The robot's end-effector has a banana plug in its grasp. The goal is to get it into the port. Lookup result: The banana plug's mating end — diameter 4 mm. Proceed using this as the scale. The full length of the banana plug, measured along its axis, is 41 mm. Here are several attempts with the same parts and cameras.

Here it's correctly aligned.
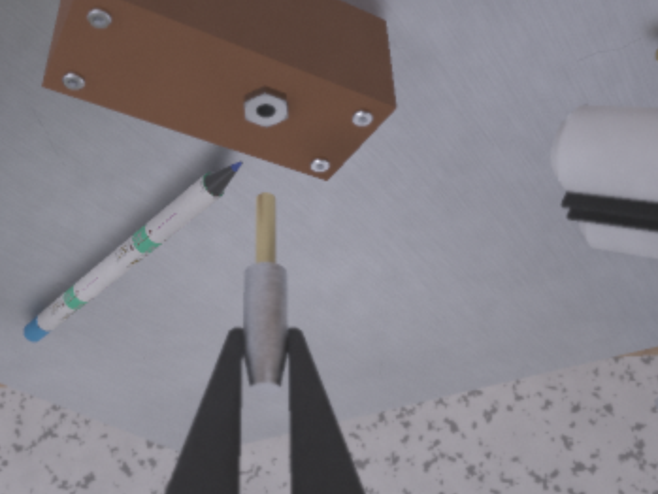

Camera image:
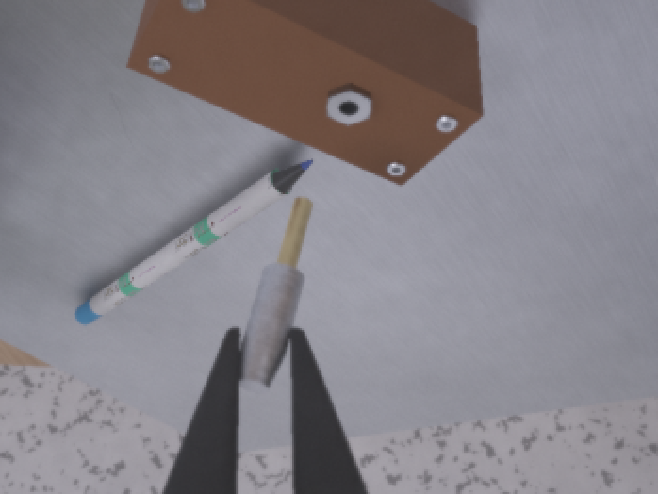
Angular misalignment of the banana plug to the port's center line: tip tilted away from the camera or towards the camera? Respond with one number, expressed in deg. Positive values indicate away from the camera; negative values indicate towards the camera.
+0.6
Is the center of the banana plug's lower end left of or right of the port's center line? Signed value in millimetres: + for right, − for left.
-8
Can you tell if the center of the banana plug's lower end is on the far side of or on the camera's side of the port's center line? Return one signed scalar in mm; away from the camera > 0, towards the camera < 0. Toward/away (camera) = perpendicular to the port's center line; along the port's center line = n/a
+3
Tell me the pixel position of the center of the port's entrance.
(348, 108)
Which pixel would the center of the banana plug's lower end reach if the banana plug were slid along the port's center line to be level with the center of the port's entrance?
(311, 116)

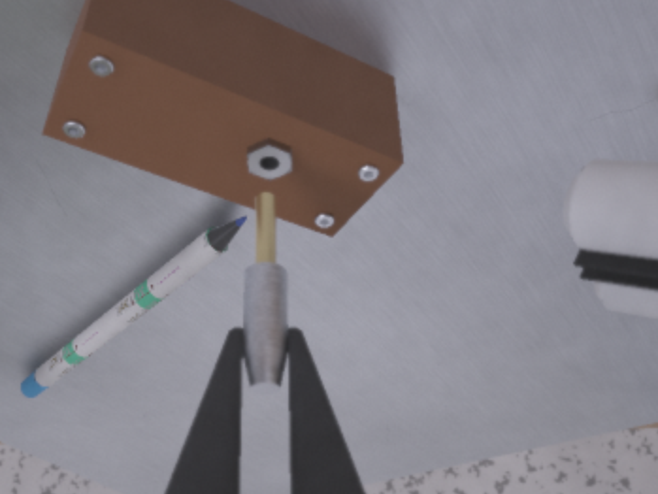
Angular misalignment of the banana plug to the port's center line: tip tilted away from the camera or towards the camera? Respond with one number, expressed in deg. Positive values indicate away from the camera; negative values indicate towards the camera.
-4.6
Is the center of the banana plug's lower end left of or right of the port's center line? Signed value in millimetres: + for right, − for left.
-1
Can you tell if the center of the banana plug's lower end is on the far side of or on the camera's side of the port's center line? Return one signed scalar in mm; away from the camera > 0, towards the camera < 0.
-2
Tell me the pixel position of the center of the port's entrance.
(269, 163)
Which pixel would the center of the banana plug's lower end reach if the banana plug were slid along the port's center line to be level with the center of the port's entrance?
(267, 155)

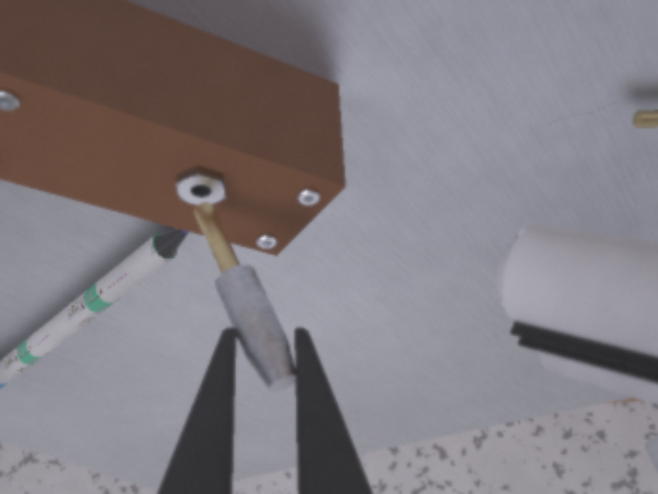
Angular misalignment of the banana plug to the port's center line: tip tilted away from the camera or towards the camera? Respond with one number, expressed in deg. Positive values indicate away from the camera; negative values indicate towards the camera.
+3.5
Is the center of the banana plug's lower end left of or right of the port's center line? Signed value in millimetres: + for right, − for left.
0
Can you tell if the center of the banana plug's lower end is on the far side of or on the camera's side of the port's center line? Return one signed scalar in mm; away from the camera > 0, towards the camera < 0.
+3
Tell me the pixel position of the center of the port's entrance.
(200, 190)
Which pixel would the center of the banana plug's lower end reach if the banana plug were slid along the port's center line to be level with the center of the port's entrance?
(202, 199)

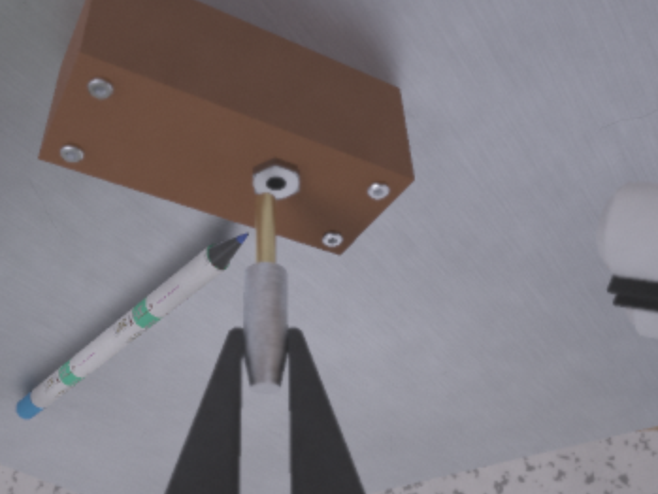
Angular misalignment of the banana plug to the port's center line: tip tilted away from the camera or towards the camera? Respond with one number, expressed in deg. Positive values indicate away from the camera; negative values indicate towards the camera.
-4.5
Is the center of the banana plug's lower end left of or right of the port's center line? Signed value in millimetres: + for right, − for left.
-2
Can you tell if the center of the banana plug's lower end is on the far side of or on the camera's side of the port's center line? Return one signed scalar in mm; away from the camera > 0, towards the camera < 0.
0
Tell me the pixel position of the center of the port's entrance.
(276, 183)
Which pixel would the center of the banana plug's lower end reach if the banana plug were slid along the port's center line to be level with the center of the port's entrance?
(265, 182)

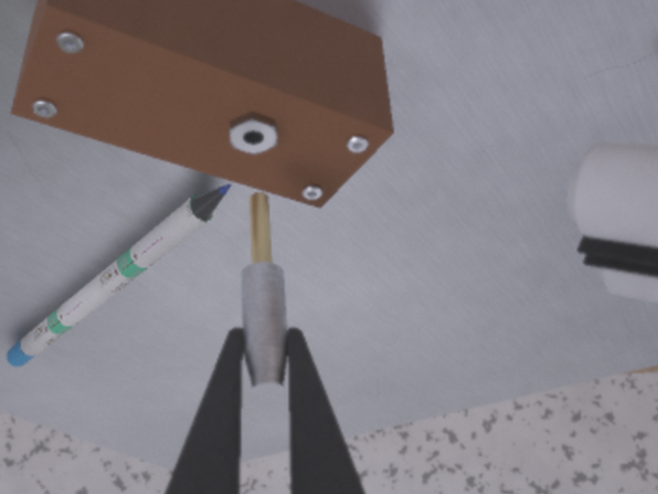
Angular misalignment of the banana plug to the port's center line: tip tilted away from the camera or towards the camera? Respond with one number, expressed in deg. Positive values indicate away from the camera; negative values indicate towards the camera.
0.0
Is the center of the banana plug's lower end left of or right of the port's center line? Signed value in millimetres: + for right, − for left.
+1
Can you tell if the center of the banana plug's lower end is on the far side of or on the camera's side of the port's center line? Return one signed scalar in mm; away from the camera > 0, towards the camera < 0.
+6
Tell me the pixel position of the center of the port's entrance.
(253, 137)
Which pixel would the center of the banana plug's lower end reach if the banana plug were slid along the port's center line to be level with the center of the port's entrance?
(258, 156)

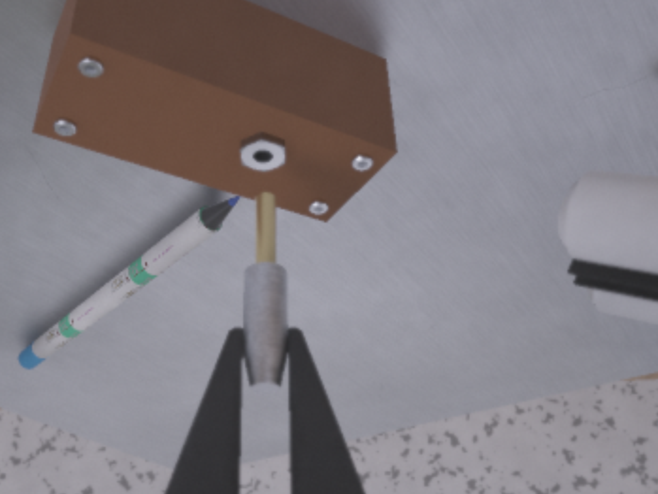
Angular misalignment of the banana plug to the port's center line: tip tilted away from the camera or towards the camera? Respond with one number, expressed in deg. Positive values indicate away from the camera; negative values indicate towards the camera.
0.0
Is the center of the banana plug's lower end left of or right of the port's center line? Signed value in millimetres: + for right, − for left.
+1
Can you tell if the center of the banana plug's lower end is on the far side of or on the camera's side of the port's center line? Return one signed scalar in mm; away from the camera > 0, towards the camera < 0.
-2
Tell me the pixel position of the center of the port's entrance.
(262, 156)
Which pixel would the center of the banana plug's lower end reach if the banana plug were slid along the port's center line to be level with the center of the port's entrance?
(265, 150)

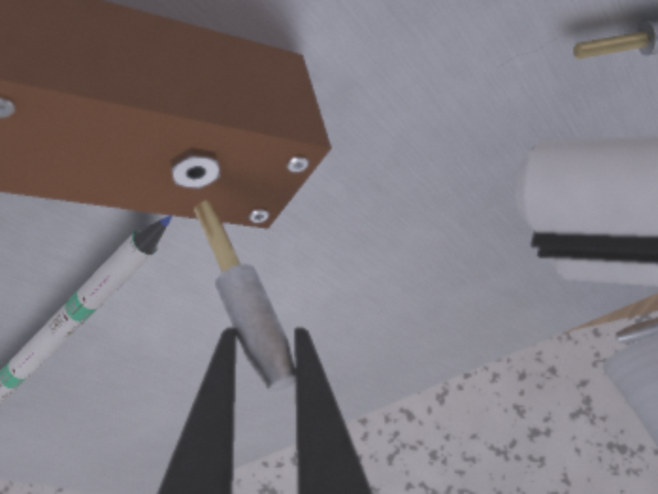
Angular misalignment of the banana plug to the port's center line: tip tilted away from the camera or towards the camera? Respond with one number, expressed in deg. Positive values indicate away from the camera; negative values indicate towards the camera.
-0.4
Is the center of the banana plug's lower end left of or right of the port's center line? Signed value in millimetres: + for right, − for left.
0
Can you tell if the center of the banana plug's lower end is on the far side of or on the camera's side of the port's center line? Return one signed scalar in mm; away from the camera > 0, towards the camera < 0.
+1
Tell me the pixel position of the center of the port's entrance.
(196, 172)
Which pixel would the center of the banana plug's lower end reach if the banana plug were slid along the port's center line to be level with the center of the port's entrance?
(197, 176)
